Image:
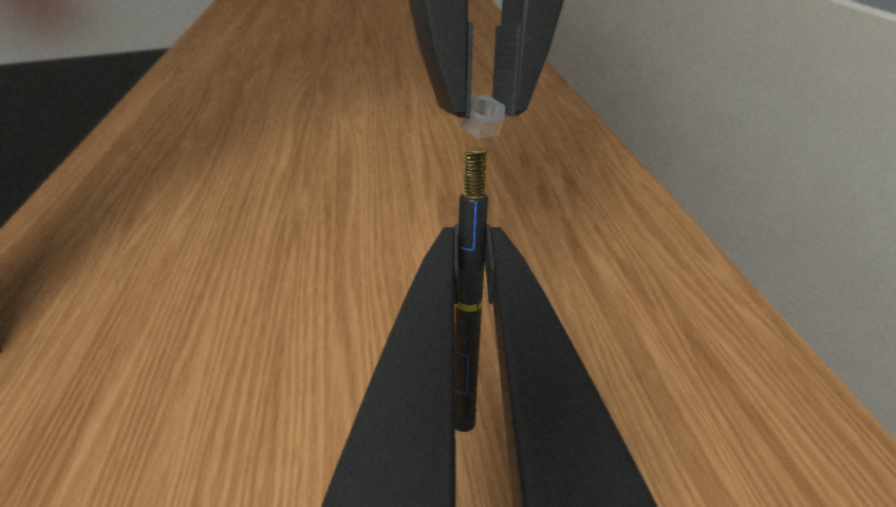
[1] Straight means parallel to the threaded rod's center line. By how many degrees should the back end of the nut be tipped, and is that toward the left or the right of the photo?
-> 9°, toward the left.

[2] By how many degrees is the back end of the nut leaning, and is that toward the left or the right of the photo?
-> 9°, toward the right.

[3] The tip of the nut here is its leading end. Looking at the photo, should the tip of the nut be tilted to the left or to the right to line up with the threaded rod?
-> To the right.

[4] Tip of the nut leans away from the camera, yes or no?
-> Yes

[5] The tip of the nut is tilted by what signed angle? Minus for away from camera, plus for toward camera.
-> -28°

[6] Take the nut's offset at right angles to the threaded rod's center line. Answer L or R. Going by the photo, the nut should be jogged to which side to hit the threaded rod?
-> L

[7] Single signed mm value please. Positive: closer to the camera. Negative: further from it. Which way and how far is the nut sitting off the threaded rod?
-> 3
